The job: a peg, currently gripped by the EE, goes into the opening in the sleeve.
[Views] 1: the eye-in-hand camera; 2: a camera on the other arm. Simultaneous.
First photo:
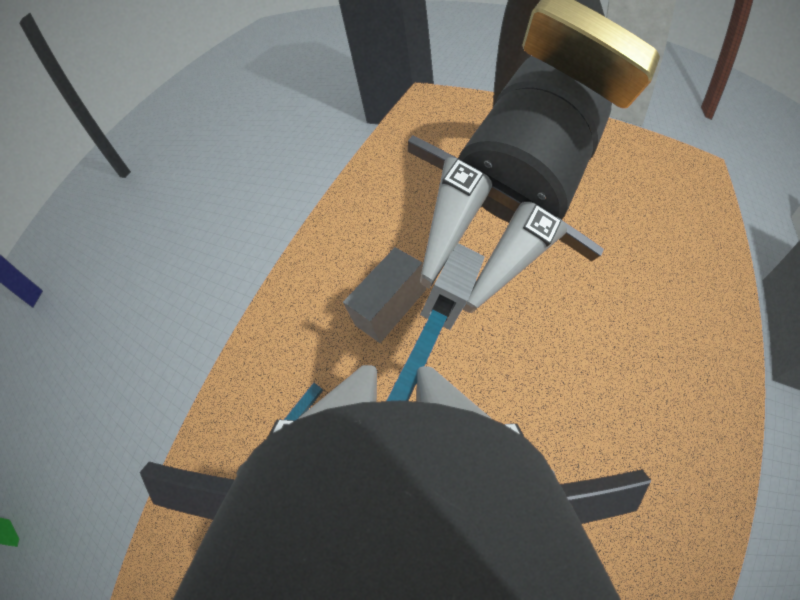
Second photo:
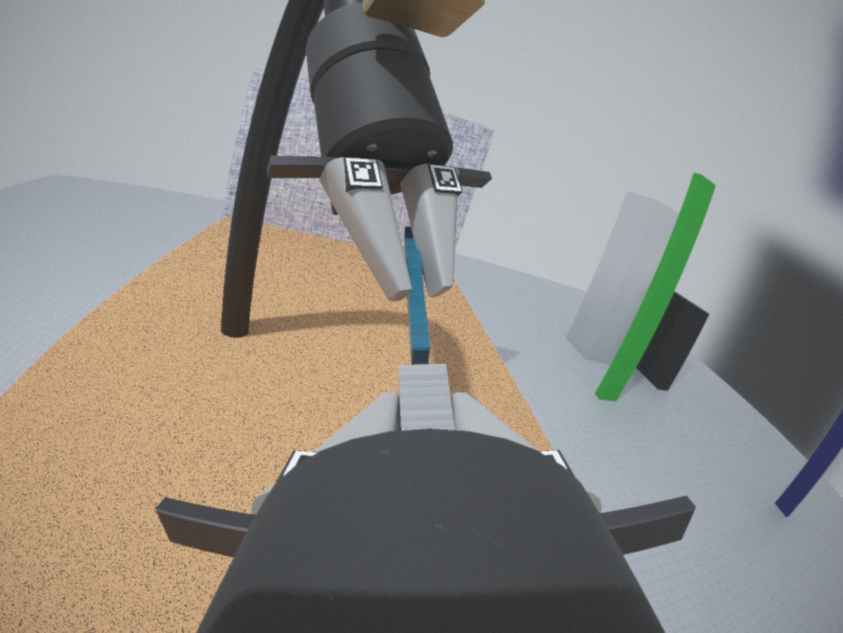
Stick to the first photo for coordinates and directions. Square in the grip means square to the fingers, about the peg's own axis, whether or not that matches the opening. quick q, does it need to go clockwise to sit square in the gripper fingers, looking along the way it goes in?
no
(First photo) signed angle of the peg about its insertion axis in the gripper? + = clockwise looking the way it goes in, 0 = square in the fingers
+15°
